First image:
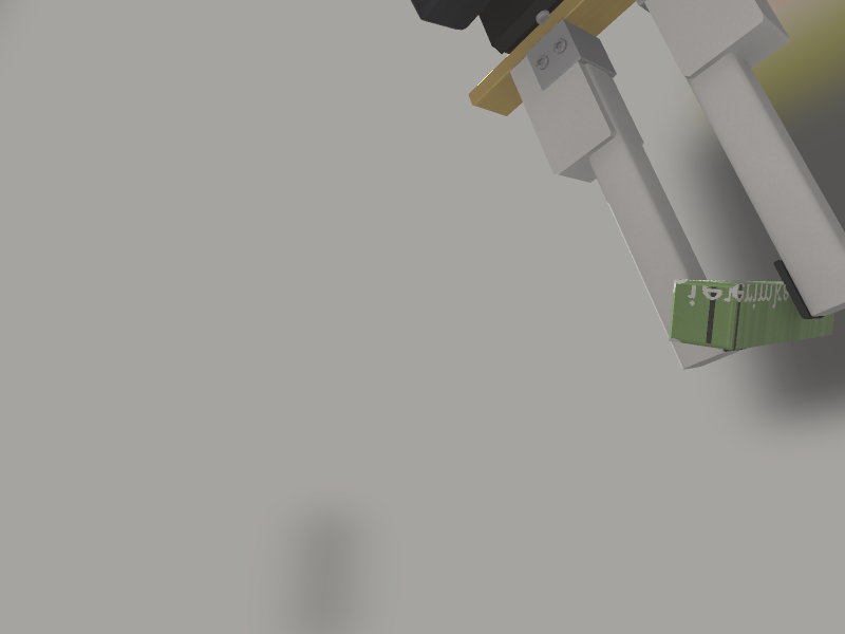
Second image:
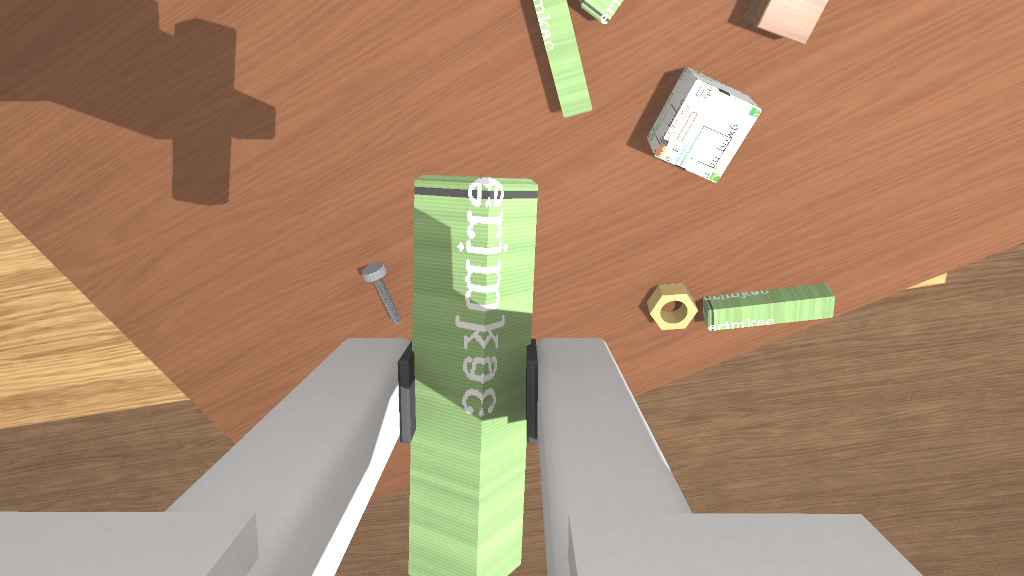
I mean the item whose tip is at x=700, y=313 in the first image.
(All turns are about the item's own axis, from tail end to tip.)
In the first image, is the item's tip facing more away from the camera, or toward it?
toward
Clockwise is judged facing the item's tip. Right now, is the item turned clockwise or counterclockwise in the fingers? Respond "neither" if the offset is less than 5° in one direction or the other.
clockwise
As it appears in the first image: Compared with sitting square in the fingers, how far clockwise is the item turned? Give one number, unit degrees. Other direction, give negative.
31.4
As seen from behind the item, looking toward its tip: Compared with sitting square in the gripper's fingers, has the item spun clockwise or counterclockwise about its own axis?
counterclockwise
